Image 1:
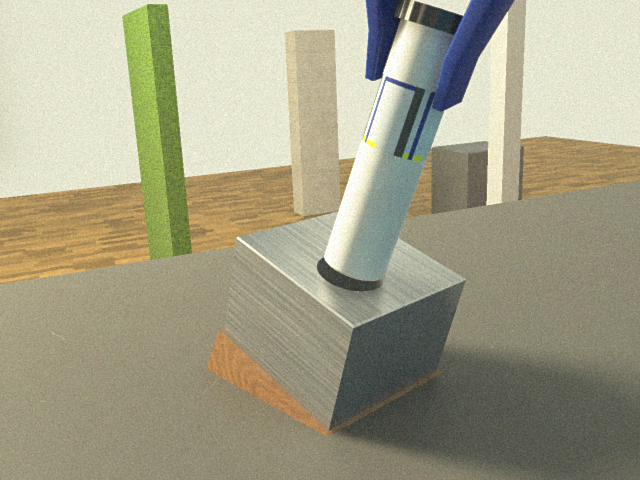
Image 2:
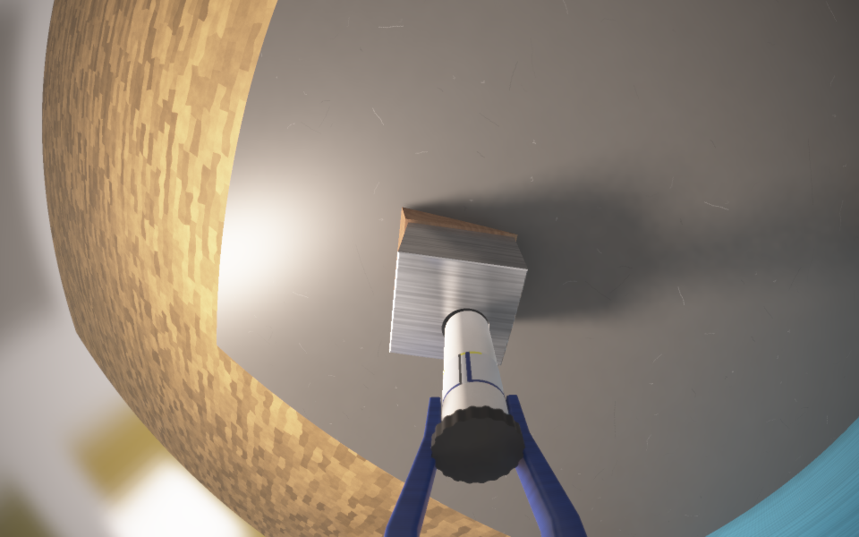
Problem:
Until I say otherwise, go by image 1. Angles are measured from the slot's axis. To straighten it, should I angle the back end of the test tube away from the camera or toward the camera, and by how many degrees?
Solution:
Toward the camera, 9 degrees

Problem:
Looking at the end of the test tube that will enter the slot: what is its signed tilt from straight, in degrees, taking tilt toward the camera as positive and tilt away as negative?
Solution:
9°

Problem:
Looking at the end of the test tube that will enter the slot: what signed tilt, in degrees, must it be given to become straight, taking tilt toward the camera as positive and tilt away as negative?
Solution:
-9°

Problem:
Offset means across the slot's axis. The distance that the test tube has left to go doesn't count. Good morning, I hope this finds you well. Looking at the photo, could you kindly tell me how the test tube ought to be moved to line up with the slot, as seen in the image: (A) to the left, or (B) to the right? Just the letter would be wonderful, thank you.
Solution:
A

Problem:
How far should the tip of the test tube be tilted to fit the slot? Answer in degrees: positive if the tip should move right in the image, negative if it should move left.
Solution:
+6°
